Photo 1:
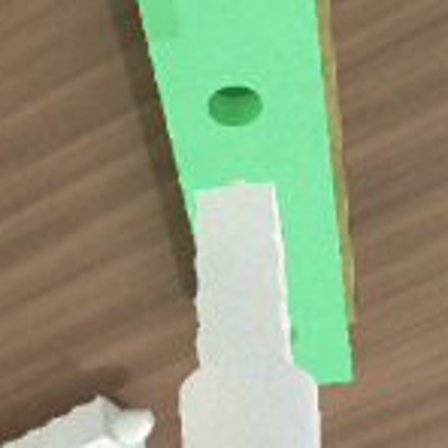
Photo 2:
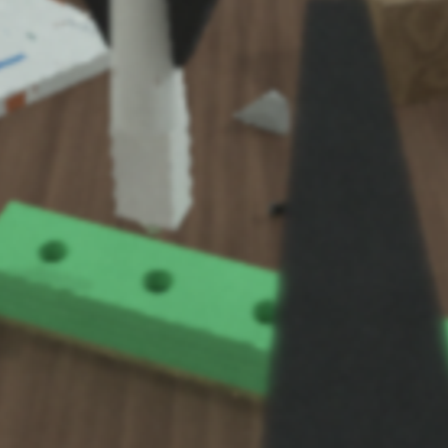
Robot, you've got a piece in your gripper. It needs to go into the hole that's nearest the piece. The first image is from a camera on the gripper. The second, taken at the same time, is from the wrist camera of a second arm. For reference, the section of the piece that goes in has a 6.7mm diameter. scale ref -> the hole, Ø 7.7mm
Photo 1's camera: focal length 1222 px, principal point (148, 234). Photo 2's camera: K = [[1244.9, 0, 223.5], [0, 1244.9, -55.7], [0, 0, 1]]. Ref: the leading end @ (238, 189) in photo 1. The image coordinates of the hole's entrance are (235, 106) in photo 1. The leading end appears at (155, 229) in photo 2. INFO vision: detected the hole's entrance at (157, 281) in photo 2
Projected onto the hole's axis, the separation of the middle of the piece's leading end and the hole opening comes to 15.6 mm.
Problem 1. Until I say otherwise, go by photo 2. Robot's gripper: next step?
It's lined up and straight, so slide it straight in.
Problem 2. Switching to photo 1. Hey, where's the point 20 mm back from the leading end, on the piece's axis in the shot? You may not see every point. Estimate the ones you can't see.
(244, 311)
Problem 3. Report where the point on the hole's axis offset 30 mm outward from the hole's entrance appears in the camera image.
(242, 274)
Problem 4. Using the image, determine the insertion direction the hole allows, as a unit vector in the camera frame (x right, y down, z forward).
[0.02, -0.75, 0.66]
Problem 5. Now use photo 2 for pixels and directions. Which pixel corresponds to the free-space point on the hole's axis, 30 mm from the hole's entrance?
(152, 179)
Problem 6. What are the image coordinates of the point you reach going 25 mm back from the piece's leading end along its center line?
(150, 140)
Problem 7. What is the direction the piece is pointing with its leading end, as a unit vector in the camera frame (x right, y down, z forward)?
[0.01, 0.87, 0.50]
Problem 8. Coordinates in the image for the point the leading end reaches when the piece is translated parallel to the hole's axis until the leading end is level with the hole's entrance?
(157, 281)
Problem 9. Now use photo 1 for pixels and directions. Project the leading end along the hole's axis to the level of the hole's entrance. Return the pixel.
(235, 106)
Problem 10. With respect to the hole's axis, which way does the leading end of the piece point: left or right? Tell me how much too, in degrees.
0 degrees
